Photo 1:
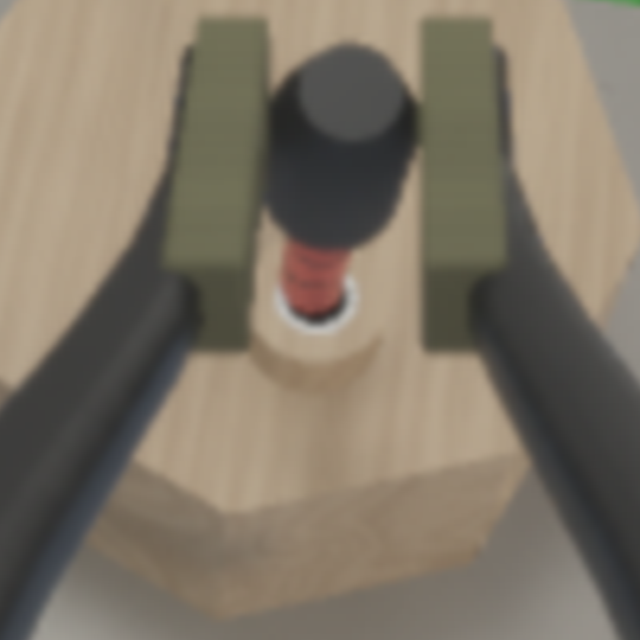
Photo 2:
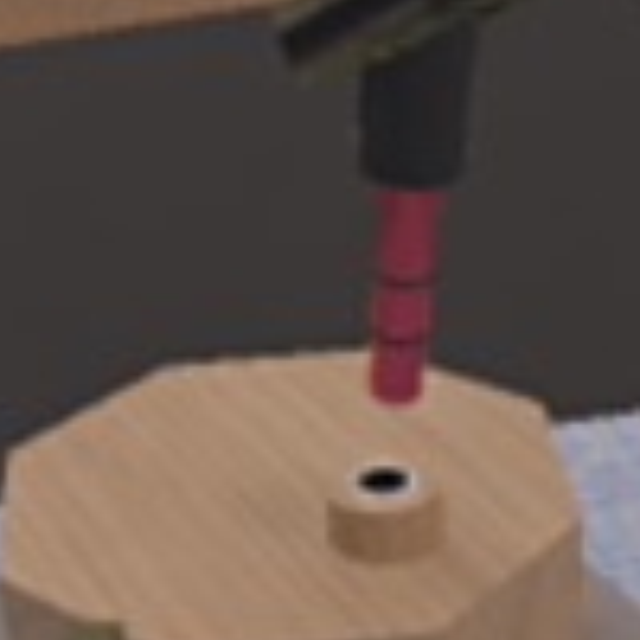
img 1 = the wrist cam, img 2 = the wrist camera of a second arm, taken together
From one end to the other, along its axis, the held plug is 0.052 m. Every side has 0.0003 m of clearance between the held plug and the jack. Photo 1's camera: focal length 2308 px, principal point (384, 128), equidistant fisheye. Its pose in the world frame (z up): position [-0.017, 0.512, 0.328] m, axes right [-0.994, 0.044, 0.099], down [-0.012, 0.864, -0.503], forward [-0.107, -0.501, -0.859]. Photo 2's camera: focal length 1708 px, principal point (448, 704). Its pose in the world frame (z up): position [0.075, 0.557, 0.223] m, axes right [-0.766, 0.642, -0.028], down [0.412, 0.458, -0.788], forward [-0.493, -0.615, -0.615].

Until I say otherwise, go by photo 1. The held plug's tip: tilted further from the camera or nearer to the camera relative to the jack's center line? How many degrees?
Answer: 10° further

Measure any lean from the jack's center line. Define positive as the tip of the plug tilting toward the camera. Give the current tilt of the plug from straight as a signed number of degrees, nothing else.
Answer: -10

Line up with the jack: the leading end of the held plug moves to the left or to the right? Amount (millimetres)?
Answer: 1 mm right

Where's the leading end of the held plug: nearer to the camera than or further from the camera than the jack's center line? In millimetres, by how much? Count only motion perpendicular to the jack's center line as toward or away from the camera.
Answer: 6 mm nearer
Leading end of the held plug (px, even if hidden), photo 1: (310, 283)
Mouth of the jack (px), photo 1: (316, 296)
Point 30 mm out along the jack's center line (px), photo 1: (339, 153)
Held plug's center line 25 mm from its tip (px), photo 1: (327, 203)
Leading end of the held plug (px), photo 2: (395, 395)
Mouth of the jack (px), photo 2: (383, 480)
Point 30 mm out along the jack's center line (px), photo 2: (369, 252)
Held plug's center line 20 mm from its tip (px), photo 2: (404, 245)
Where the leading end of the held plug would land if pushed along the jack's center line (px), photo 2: (400, 503)
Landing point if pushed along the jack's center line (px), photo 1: (300, 346)
